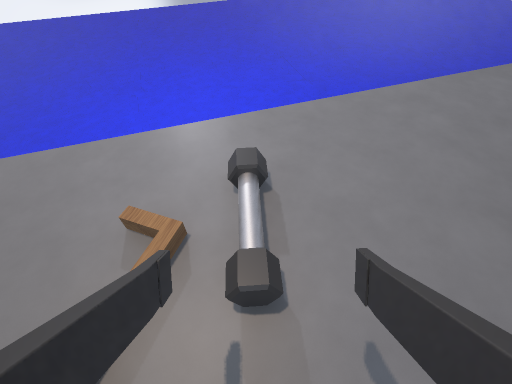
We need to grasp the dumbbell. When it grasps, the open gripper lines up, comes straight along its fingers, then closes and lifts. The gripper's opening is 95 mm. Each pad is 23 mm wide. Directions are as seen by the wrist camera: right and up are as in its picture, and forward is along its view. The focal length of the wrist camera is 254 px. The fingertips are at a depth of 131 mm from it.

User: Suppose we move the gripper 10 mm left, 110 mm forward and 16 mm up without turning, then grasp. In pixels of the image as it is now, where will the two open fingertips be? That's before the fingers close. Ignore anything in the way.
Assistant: (199, 218) and (299, 216)

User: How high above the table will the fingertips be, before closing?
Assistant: 36 mm

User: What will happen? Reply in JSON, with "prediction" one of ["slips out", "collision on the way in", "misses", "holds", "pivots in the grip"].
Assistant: {"prediction": "slips out"}
